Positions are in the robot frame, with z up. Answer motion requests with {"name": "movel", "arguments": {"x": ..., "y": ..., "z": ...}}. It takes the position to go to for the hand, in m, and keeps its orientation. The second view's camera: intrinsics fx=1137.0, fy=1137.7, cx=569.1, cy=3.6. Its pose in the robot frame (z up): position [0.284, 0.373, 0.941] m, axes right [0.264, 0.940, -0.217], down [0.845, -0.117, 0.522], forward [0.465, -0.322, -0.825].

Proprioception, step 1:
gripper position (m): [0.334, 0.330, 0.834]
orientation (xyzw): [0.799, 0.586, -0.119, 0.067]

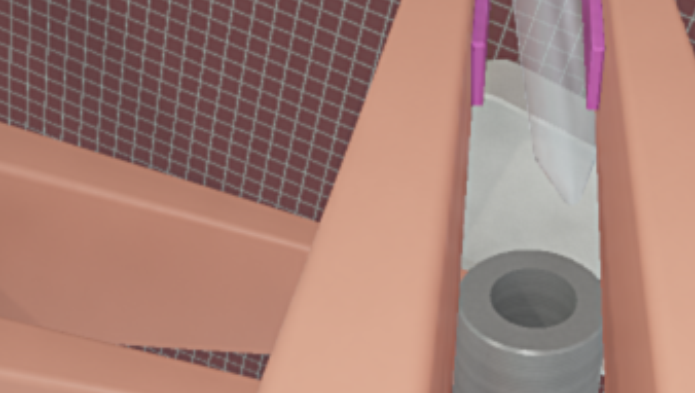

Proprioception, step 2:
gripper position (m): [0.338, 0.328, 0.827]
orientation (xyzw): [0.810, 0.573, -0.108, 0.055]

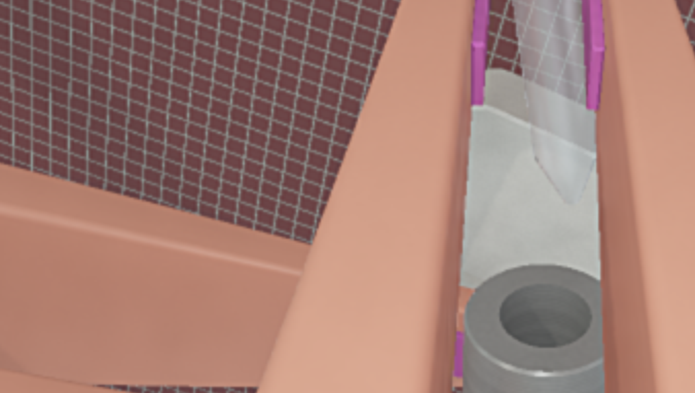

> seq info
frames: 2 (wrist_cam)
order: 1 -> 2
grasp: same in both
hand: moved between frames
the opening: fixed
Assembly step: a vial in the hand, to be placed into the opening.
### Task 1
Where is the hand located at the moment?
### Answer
[0.338, 0.328, 0.827]

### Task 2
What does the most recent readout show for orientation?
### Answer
[0.810, 0.573, -0.108, 0.055]

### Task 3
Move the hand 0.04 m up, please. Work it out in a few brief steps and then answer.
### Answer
Now at [0.338, 0.328, 0.827]
Move by [0.000, 0.000, 0.040]
x: 0.338 + 0.000 = 0.338
y: 0.328 + 0.000 = 0.328
z: 0.827 + 0.040 = 0.867
Answer: {"name": "movel", "arguments": {"x": 0.338, "y": 0.328, "z": 0.867}}
